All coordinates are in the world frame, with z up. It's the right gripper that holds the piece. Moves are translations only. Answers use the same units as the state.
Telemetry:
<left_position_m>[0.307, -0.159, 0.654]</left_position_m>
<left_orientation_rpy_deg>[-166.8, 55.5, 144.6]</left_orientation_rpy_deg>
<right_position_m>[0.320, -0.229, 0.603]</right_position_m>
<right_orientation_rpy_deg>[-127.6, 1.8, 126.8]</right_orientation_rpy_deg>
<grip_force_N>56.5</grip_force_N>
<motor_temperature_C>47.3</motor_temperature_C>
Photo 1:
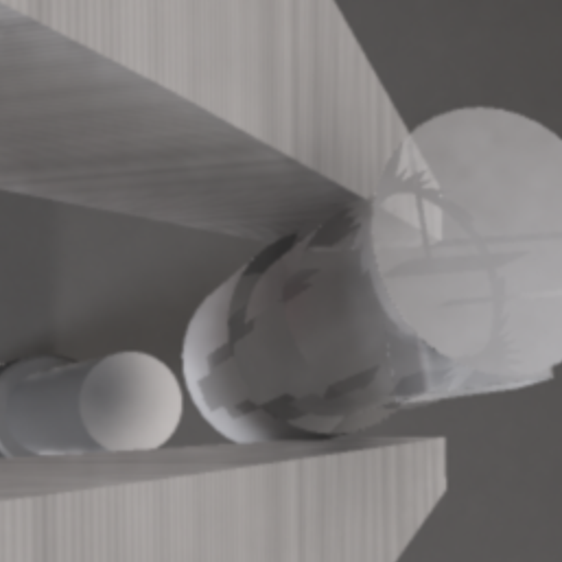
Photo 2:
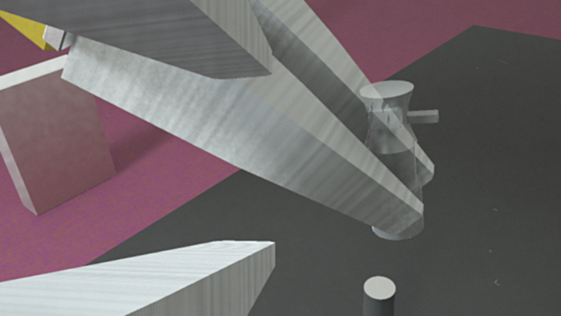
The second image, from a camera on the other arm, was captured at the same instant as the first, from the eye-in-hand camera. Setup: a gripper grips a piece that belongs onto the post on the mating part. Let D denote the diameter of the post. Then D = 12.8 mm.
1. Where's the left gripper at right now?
[0.307, -0.159, 0.654]

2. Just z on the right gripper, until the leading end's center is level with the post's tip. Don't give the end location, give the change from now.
[0.000, 0.000, -0.031]

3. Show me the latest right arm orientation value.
[-127.6, 1.8, 126.8]

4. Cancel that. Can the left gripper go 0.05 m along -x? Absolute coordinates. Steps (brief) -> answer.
Now at [0.307, -0.159, 0.654]
Move by [-0.050, 0.000, 0.000]
x: 0.307 - 0.050 = 0.257
y: -0.159 + 0.000 = -0.159
z: 0.654 + 0.000 = 0.654
So: [0.257, -0.159, 0.654]
